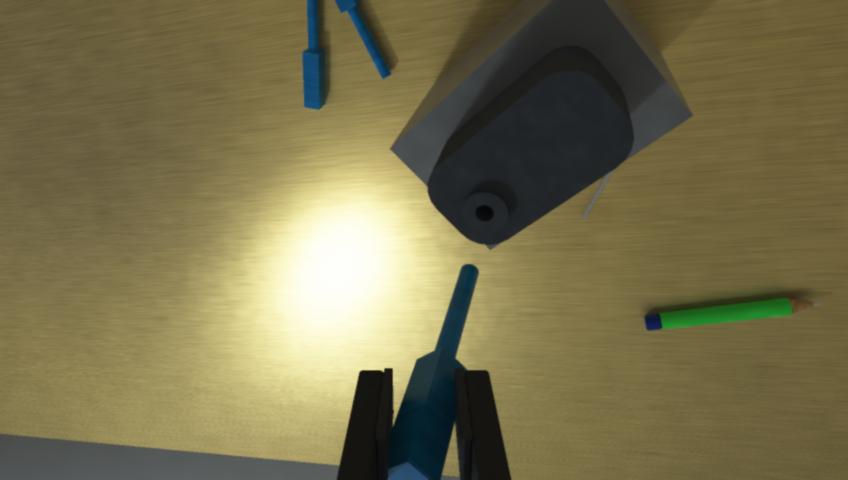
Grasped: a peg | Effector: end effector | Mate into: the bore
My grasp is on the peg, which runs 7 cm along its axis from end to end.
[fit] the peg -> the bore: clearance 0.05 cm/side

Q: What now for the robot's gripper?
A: It's lined up and straight, so guide it straight in.
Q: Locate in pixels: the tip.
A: [469, 271]
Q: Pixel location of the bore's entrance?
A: [484, 213]
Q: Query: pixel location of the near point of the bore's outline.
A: [486, 205]
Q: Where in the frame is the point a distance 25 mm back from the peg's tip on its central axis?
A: [453, 326]
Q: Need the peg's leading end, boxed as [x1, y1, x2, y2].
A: [460, 263, 478, 278]
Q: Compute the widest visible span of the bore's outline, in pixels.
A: 19
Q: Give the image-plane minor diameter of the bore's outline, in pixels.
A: 16
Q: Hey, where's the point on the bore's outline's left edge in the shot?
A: [475, 211]
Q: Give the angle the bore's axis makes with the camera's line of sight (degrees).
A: 31
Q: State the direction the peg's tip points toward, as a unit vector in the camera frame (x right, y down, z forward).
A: [0.25, -0.55, 0.80]
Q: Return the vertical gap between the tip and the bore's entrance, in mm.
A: 35.6
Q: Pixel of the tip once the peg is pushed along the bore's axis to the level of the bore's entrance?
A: [484, 213]
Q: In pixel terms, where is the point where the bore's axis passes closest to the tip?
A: [469, 271]
